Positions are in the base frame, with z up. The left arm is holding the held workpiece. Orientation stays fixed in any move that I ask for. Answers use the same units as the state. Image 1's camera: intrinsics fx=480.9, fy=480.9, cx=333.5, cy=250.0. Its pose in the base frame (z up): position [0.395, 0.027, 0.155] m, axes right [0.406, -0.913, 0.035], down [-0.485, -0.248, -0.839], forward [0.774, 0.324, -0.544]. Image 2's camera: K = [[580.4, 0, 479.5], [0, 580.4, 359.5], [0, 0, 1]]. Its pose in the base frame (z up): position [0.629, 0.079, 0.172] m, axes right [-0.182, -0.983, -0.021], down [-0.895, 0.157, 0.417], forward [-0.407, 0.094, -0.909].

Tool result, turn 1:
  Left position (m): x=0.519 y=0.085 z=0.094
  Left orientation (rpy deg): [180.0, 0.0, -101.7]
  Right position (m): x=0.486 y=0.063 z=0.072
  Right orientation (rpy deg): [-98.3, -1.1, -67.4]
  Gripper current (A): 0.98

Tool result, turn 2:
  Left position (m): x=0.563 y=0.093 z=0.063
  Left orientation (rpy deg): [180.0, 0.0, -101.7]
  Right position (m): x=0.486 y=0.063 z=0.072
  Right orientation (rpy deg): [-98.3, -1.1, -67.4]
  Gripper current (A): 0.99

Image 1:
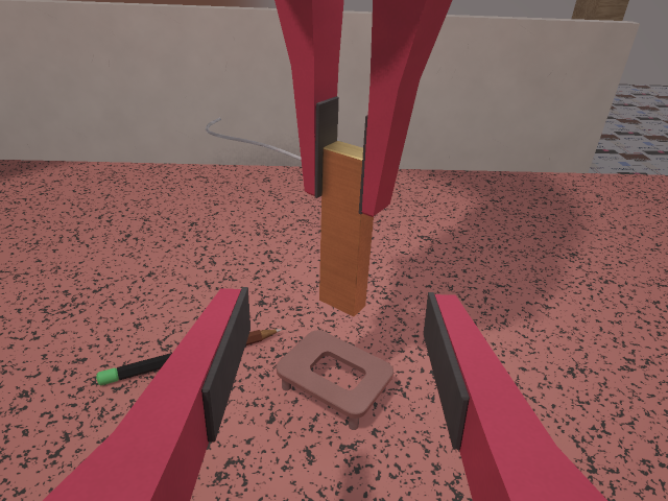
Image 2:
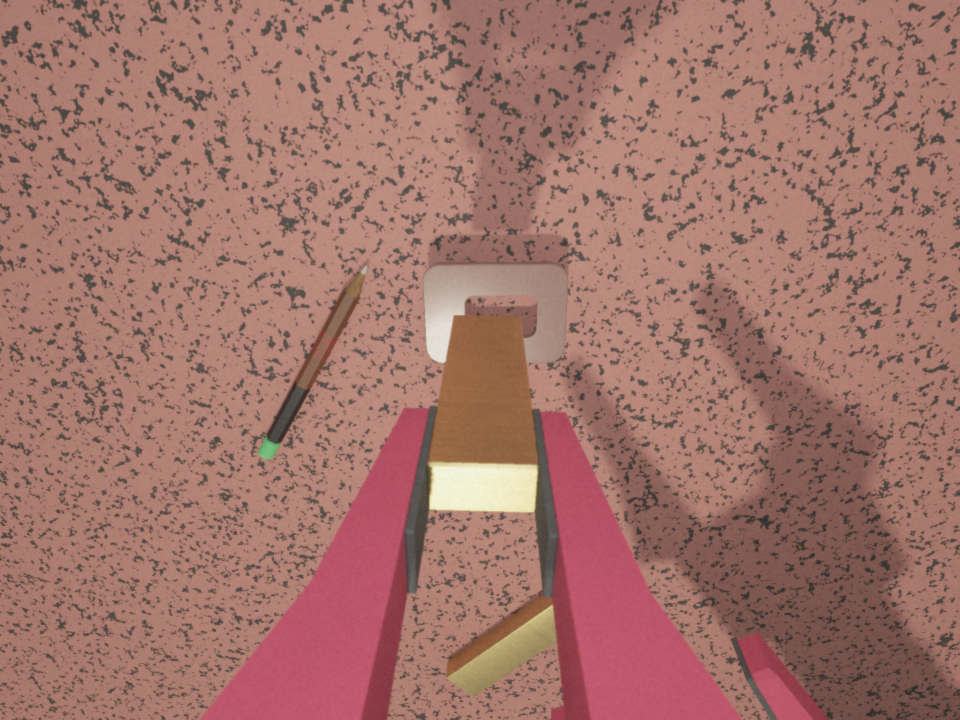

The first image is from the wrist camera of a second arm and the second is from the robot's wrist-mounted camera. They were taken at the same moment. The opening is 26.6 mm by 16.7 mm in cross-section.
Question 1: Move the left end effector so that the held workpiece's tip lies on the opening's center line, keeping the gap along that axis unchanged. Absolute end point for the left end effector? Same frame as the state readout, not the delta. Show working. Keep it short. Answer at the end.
Now at x=0.563 y=0.093 z=0.063
Move by x=-0.009 y=-0.003 z=0.000
x: 0.563 - 0.009 = 0.554
y: 0.093 - 0.003 = 0.090
z: 0.063 + 0.000 = 0.063
Answer: x=0.554 y=0.090 z=0.063

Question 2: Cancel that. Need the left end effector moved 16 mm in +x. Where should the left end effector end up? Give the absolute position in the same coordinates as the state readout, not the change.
x=0.579 y=0.093 z=0.063
